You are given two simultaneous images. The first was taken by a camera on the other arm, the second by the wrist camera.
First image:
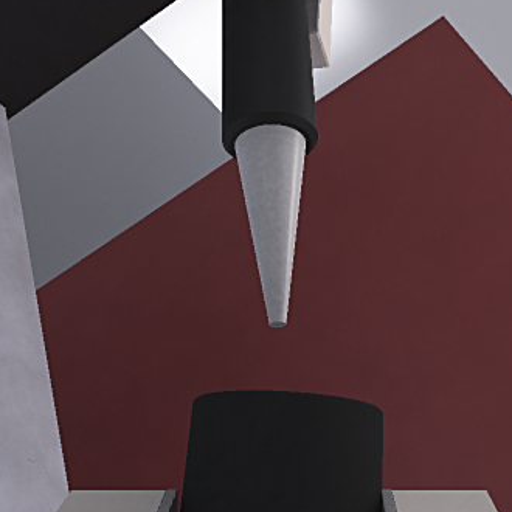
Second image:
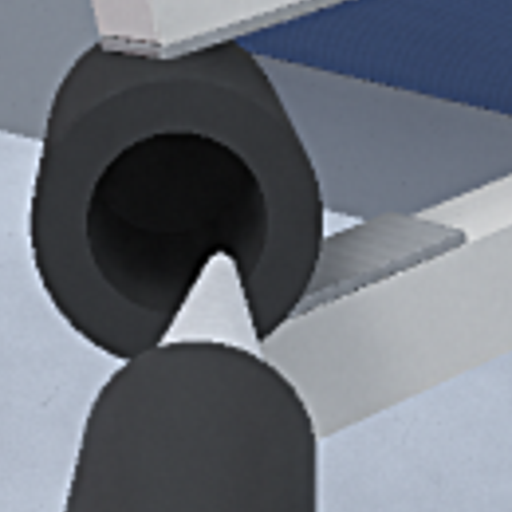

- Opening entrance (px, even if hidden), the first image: (288, 406)
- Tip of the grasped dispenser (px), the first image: (277, 324)
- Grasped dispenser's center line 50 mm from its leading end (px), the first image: (266, 45)
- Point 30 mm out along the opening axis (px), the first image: (301, 197)
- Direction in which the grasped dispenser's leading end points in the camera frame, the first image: [0.06, 0.83, -0.55]
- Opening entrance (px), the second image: (177, 222)
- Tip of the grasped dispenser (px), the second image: (221, 267)
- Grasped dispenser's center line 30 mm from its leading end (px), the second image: (199, 450)
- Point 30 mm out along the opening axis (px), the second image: (190, 322)
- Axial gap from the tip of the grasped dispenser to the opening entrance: 10 mm
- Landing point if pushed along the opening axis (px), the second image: (214, 237)
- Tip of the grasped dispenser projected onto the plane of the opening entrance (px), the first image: (272, 401)

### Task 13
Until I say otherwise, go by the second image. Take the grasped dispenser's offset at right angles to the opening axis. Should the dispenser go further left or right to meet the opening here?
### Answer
left

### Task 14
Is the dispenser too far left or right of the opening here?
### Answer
right

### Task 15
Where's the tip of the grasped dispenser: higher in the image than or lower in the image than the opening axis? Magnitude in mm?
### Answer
Lower, 1 mm

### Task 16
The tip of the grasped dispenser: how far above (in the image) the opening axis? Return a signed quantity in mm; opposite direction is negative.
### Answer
-1

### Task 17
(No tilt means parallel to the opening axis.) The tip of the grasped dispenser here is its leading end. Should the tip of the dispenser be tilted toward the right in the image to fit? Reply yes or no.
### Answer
no

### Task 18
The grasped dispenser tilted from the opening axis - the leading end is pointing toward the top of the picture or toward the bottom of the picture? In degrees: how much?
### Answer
Up, 8 degrees

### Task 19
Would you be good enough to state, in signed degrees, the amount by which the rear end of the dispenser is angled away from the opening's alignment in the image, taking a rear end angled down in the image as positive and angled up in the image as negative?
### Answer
+8°

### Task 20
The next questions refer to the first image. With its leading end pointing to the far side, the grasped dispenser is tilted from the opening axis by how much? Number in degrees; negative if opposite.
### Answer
-8

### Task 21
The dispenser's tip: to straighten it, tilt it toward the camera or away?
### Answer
Away, by 8°.
